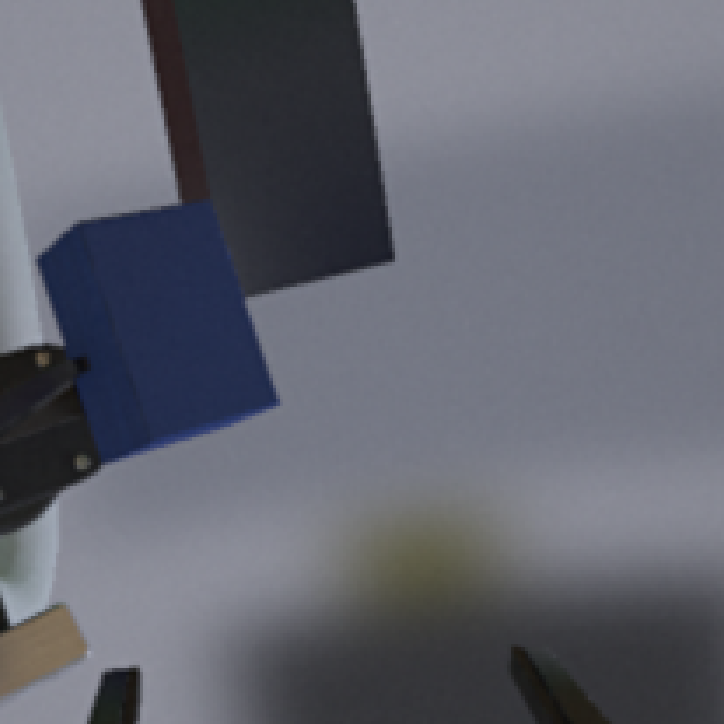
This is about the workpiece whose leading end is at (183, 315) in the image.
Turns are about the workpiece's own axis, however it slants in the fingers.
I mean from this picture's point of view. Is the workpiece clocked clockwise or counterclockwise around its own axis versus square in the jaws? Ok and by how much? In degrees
clockwise, 3°

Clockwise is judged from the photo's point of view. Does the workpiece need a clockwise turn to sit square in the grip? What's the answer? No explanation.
no
